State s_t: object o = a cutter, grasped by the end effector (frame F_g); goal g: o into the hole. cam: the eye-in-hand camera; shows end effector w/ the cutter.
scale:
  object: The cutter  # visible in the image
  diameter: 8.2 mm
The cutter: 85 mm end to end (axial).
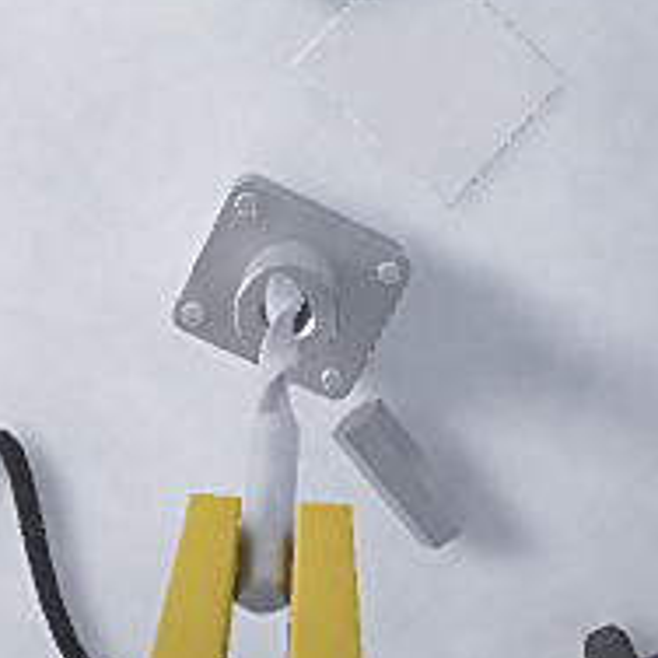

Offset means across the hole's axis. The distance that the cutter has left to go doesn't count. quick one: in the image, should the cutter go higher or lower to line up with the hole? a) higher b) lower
b

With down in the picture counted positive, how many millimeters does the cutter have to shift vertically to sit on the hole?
7.1 mm

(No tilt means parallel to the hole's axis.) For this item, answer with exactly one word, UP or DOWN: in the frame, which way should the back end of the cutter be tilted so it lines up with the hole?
UP

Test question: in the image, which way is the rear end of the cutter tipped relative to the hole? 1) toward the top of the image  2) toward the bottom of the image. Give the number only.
2
